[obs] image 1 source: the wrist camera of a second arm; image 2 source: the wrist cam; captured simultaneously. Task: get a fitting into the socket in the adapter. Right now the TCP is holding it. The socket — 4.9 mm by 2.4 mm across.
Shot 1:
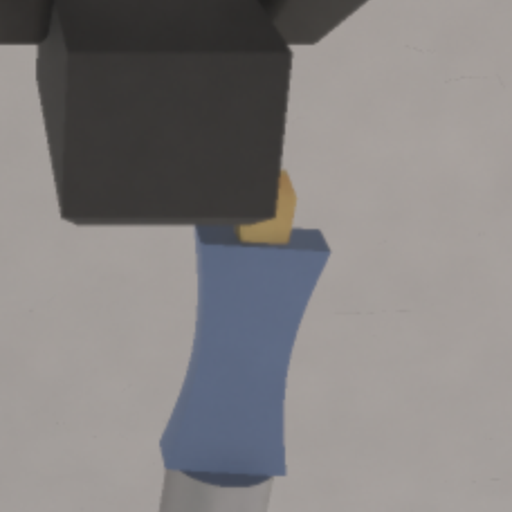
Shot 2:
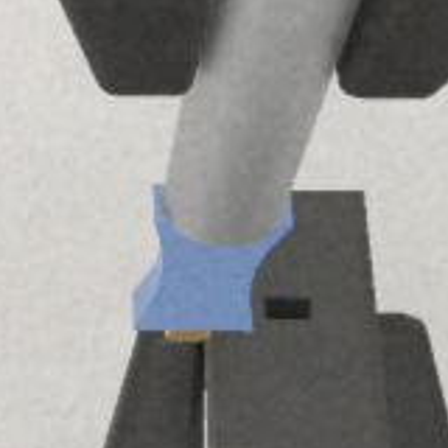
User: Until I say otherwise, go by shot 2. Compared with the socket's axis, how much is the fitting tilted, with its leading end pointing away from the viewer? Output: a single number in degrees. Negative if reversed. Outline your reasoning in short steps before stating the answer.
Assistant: Leading end at (185,335)
50 mm back along its center line: (250,102)
If it were straight, that would be at (207,106)
The difference has a component of 11.6 px away from the viewer
At about 11.51 px/mm, that's 11.6 / 11.51 = 1.0 mm
Its back end leans asin(1.0 / 50) = 1° that way, so its leading end points toward the viewer
=> -1
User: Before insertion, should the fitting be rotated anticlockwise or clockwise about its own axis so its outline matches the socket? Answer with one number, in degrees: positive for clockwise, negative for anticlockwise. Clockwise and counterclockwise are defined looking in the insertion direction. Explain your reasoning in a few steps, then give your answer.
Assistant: Across its leading end, its midline runs from (172,335) to (198,335)
Matched to the socket, that would run from (172,335) to (198,335)
So it's rolled about 0°
=> 0
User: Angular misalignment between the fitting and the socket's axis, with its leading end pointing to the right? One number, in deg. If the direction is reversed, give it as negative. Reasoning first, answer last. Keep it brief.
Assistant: Leading end at (185,335)
50 mm back along its center line: (250,102)
If it were straight, that would be at (207,106)
The difference has a component of 42.1 px to the right
At about 13.21 px/mm, that's 42.1 / 13.21 = 3.2 mm
Its back end leans asin(3.2 / 50) = 4° that way, so its leading end points to the left
=> -4
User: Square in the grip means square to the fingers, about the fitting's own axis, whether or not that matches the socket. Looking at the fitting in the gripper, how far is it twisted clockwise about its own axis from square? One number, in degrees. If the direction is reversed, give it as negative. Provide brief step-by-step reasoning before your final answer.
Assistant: Across its leading end, its midline runs from (172,335) to (198,335)
Square in the fingers, that would run from (172,335) to (198,335)
So it's rolled about 0°
=> 0
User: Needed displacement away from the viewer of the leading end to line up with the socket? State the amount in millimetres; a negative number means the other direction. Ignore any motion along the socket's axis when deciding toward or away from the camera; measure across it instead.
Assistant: 5.3
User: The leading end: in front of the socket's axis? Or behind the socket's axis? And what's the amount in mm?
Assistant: 5.3 mm in front
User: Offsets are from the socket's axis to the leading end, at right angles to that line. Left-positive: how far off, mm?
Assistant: 9.9 mm
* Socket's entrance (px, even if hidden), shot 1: (147,153)
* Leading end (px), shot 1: (273,171)
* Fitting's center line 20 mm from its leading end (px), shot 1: (239,358)
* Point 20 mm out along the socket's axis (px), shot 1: (135,338)
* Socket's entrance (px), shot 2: (288,307)
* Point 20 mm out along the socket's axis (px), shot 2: (307,229)
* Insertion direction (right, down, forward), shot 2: [0.06, 0.51, 0.86]
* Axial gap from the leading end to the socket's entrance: 0.2 mm
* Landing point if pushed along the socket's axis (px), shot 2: (185,336)
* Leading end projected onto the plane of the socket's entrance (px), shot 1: (273,169)
